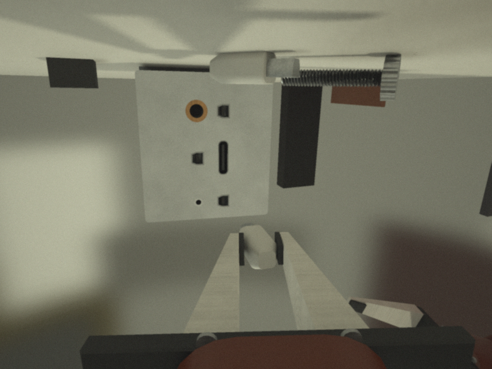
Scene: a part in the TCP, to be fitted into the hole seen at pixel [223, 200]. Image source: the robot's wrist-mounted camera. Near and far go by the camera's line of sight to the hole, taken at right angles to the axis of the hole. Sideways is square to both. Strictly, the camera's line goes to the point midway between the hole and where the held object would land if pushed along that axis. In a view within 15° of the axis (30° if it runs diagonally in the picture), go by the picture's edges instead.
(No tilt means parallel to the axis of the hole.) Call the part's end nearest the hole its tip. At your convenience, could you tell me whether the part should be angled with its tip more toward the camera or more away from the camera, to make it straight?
Toward

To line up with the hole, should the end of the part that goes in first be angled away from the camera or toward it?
toward

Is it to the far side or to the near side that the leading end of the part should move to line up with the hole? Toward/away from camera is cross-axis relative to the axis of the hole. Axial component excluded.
Far side

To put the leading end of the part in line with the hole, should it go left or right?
Left

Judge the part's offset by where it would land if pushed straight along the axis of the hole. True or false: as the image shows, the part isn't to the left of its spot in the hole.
True

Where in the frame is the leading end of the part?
(246, 229)

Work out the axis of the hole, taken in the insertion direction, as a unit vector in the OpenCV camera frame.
[-0.23, -0.28, 0.93]

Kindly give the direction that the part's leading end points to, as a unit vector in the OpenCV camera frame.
[-0.22, -0.19, 0.96]

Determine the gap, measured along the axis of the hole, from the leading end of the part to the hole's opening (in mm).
75.8 mm

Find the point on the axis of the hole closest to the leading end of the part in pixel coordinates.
(244, 244)

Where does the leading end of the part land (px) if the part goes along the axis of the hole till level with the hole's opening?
(224, 190)
